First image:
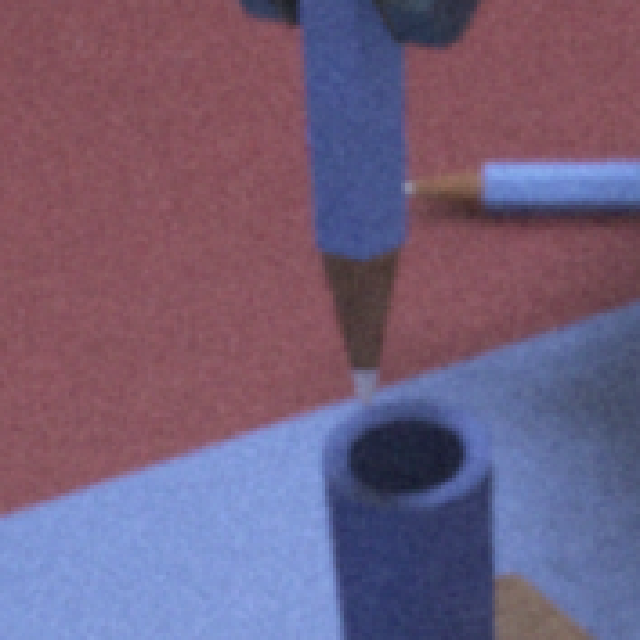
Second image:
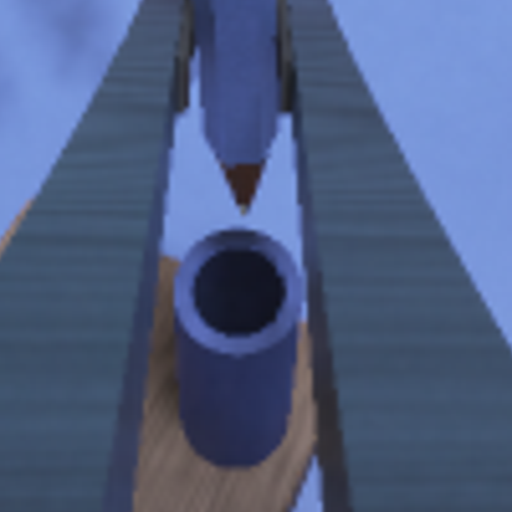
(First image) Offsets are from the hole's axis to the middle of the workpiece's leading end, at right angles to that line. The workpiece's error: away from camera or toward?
Toward the camera.
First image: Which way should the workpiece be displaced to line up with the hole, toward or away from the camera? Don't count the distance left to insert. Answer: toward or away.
away
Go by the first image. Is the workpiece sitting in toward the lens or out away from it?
in
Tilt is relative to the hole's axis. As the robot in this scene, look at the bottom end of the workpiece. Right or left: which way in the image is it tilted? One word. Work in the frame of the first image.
left
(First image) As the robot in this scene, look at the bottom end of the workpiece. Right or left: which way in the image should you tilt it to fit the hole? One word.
right
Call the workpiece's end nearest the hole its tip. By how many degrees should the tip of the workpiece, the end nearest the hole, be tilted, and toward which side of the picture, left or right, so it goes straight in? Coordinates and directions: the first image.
2° to the right
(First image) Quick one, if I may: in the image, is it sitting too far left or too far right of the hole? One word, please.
left
